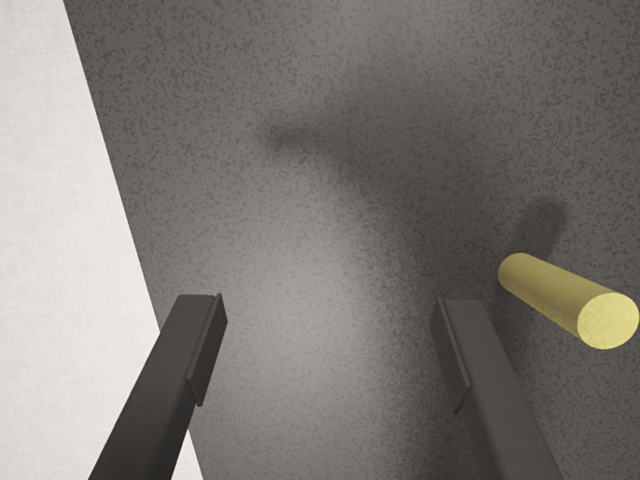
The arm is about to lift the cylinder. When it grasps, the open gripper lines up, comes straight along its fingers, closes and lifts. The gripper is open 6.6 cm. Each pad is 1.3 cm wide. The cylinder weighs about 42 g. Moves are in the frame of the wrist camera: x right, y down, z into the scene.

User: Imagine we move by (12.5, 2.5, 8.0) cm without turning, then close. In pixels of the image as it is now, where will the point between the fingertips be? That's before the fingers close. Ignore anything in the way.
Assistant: (554, 327)

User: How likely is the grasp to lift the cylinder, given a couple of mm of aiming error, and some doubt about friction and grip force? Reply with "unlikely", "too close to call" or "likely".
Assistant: unlikely
